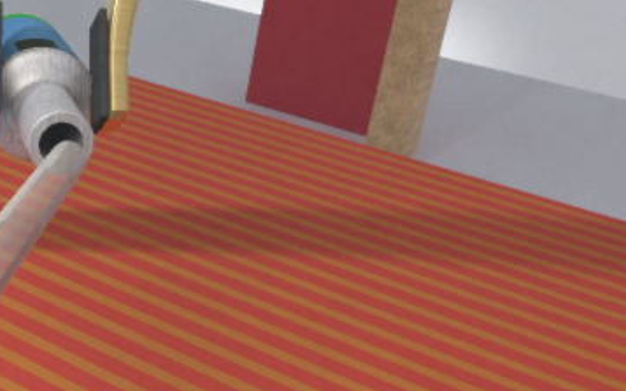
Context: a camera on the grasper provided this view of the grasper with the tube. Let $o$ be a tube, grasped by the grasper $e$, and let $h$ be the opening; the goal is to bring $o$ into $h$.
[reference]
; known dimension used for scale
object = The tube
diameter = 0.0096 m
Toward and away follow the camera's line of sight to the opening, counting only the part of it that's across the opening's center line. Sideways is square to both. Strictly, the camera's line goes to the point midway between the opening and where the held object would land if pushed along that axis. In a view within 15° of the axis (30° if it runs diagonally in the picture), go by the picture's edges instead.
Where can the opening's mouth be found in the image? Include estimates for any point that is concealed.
(61, 143)

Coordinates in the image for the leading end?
(68, 159)

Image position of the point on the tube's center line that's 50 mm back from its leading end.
(26, 215)

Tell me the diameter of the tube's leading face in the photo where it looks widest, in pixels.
37 px

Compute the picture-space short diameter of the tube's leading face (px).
35 px

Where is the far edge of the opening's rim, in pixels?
(71, 162)

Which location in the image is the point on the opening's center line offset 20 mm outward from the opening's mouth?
(74, 168)

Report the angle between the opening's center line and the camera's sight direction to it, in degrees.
20°

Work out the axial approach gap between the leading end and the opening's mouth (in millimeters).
7.0 mm

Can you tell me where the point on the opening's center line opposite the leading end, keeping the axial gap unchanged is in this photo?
(65, 152)

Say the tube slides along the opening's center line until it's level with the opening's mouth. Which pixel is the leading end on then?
(64, 150)

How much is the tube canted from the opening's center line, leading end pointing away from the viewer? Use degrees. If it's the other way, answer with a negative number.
13

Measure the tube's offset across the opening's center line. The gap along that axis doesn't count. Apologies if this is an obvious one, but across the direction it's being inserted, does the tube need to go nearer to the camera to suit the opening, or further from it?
nearer

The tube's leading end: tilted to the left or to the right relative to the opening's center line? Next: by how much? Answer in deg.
right, 16°

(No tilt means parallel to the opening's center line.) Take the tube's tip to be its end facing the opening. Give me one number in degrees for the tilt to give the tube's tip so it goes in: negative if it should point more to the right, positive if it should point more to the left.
+16°
